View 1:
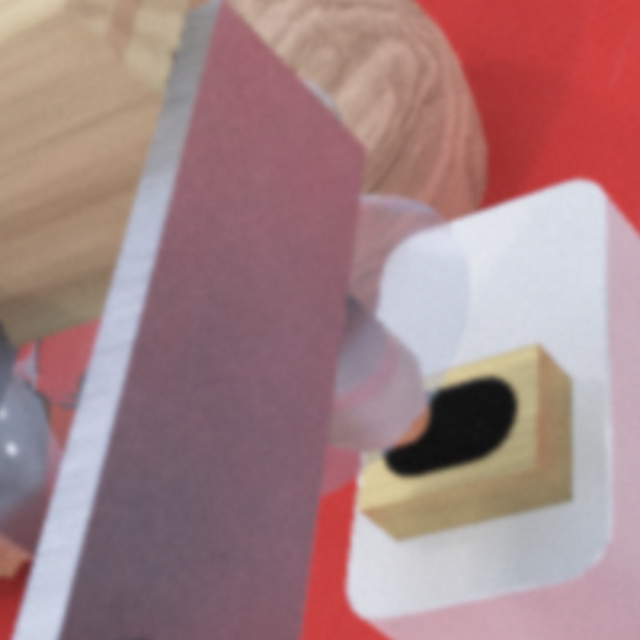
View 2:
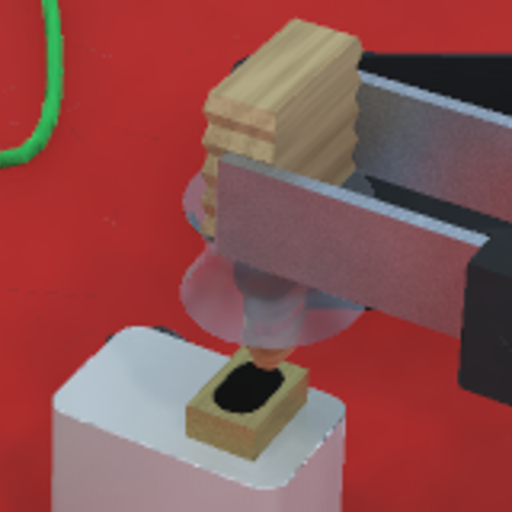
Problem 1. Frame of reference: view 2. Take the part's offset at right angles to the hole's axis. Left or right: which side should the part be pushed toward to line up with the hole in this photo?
left
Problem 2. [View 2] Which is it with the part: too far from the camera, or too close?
Too close to the camera, 3 mm.
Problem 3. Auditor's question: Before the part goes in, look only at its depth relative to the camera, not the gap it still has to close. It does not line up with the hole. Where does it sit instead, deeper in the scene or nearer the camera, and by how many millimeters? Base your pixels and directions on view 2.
Nearer the camera, 3 mm
